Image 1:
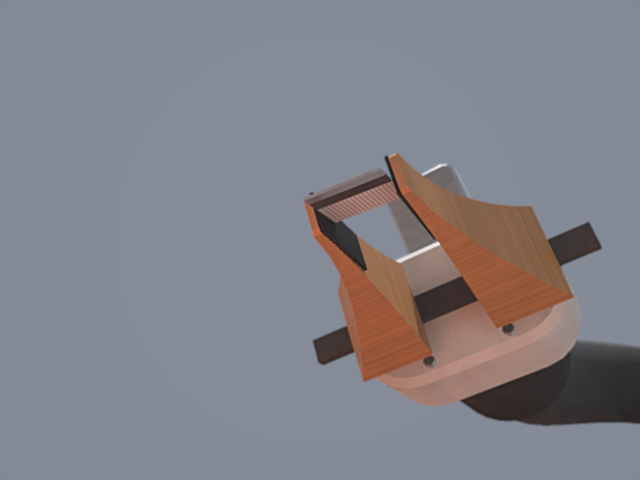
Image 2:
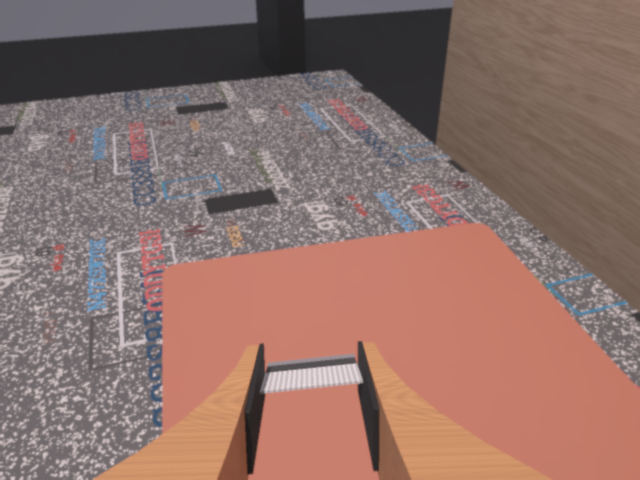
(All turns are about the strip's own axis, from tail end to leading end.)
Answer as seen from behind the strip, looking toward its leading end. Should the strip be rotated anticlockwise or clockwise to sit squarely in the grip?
clockwise
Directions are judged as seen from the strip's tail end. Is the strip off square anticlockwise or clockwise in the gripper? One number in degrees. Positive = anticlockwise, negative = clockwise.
5
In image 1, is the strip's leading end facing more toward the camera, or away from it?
toward
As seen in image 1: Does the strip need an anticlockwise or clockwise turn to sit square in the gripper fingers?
anticlockwise
